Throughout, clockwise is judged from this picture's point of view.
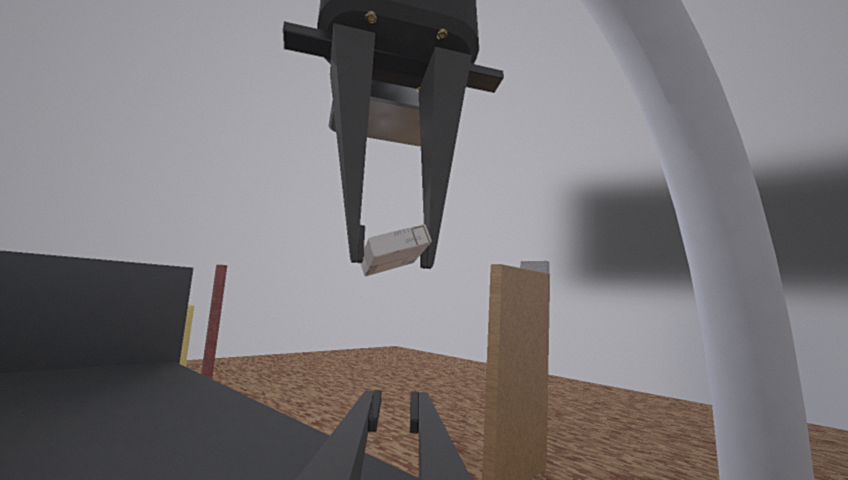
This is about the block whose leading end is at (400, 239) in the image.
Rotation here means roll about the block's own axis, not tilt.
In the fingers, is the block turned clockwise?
no

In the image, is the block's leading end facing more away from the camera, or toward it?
toward
